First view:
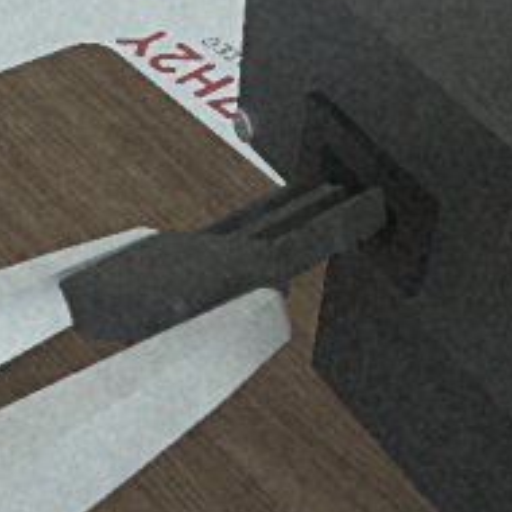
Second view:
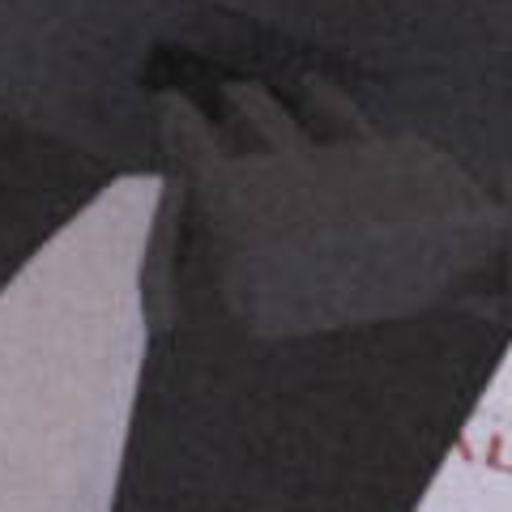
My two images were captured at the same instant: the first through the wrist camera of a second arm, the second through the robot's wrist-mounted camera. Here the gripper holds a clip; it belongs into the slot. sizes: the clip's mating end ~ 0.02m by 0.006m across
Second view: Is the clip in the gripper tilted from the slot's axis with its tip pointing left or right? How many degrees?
left, 17 degrees

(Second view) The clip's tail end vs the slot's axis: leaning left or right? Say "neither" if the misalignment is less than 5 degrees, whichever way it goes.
right

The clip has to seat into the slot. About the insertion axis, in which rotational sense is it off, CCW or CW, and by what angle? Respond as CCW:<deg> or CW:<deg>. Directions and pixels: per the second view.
CCW:27

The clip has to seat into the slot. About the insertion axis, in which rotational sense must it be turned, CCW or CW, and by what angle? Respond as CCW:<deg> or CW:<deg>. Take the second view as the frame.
CW:27

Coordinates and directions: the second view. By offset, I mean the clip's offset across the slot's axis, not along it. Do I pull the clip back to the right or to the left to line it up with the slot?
left

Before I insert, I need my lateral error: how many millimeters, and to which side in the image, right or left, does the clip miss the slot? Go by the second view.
1.6 mm, right

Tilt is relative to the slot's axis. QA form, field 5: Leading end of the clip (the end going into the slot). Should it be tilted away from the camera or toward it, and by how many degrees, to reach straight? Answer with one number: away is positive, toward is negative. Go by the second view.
-5°

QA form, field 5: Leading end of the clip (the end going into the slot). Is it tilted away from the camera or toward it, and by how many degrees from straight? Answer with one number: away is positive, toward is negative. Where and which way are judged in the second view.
5°

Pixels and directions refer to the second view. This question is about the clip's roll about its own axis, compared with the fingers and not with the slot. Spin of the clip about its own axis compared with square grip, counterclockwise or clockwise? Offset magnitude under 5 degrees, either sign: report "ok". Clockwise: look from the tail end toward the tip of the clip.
ok

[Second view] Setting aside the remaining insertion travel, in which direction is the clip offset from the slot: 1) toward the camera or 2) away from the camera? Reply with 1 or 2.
1
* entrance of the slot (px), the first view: x=357, y=195
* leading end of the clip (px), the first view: x=338, y=202
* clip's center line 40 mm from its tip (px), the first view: x=161, y=297
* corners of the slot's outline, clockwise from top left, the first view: x=322, y=141, x=399, y=216, x=392, y=251, x=317, y=176
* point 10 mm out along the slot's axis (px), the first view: x=305, y=214
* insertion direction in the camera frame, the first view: [0.84, -0.36, 0.41]
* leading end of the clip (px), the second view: x=240, y=106
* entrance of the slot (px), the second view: x=227, y=97
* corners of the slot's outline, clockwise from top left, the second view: x=156, y=34, x=322, y=107, x=297, y=159, x=132, y=87
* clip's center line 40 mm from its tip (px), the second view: x=352, y=243
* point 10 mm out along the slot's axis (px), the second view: x=221, y=127
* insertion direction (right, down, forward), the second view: [-0.03, -0.21, 0.98]
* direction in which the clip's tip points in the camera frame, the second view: [-0.33, -0.18, 0.92]
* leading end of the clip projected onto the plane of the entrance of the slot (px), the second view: x=242, y=92
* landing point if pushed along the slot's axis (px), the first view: x=362, y=194

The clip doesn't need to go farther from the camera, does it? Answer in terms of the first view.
Yes, it does.

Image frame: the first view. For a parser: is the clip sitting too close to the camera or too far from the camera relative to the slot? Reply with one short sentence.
It is too close to the camera.
